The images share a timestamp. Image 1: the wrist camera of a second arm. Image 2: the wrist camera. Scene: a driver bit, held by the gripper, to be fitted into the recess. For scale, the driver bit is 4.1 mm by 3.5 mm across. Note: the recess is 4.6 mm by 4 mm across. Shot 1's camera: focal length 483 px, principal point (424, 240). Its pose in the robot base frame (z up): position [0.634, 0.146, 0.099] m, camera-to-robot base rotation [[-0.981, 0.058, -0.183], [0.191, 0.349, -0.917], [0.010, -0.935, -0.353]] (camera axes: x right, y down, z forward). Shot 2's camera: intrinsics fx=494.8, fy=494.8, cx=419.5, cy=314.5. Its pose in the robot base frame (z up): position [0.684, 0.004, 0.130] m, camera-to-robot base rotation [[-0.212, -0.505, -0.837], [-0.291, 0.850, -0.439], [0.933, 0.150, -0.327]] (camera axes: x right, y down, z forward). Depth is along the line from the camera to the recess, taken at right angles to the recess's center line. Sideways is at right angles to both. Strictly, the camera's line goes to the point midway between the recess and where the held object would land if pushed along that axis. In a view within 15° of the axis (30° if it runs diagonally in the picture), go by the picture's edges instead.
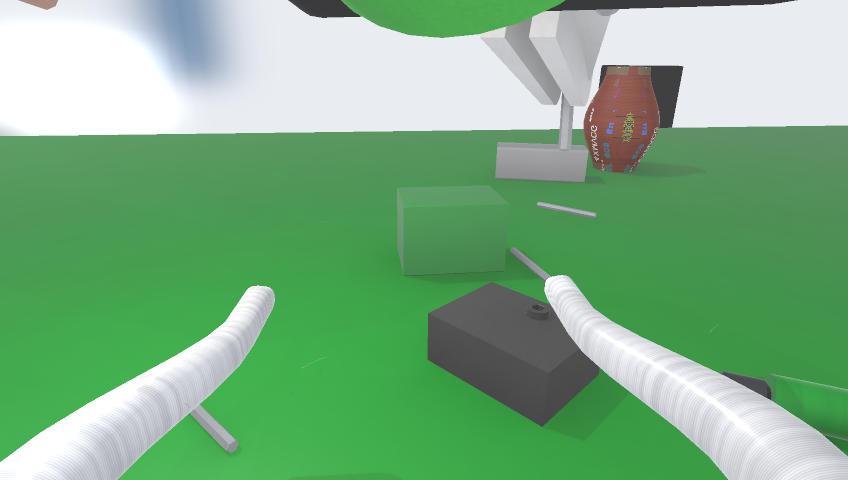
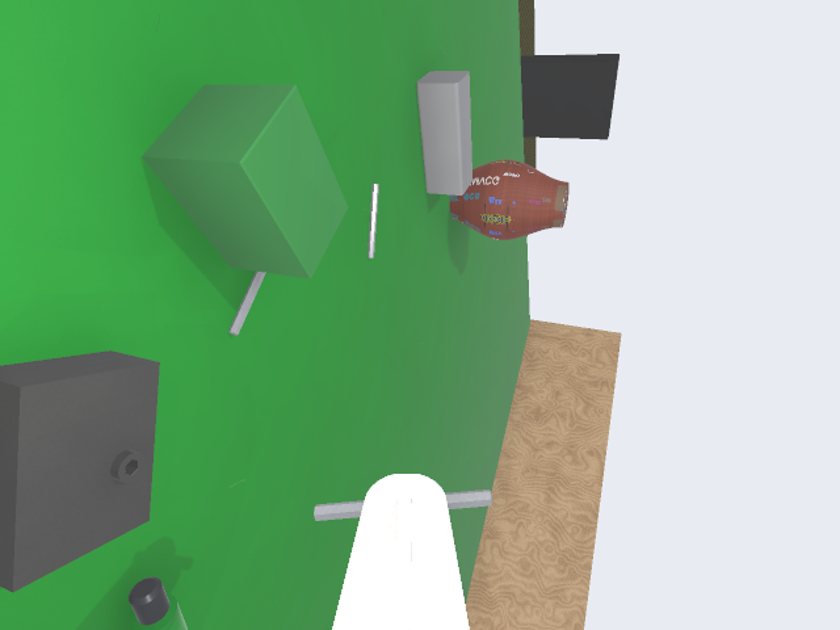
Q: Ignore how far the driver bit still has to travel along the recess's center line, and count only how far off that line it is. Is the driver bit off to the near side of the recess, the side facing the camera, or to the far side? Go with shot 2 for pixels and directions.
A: far
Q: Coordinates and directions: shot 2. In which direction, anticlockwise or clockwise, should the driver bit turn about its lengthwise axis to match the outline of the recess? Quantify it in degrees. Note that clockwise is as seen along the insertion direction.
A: Clockwise, 19.6 deg
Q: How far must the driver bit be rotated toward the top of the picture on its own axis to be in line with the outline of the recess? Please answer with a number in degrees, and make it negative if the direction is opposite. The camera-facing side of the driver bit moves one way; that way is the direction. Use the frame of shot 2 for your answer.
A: 19.6
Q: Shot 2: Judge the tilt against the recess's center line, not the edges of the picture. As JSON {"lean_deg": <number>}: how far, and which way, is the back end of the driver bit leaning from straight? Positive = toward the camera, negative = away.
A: {"lean_deg": -8.9}
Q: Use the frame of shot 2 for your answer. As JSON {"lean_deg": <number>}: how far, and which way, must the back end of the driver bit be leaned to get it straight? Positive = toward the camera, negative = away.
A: {"lean_deg": 8.9}
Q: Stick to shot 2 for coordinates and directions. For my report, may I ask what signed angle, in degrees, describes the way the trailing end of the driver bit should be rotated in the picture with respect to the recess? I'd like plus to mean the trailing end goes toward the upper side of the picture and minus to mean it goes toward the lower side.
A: -20.9°
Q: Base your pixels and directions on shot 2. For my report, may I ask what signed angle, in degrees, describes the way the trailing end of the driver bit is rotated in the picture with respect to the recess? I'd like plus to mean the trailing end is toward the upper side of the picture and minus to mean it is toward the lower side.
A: +20.9°
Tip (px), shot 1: (564, 150)
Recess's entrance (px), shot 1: (538, 307)
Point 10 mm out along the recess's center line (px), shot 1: (540, 282)
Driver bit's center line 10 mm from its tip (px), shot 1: (566, 119)
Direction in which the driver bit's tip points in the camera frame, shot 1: [-0.07, 1.00, -0.03]
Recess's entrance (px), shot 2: (131, 467)
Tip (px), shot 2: (315, 512)
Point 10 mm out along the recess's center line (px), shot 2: (159, 476)
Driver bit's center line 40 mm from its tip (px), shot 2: (471, 499)
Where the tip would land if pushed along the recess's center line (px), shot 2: (151, 459)
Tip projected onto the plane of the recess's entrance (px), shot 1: (547, 301)
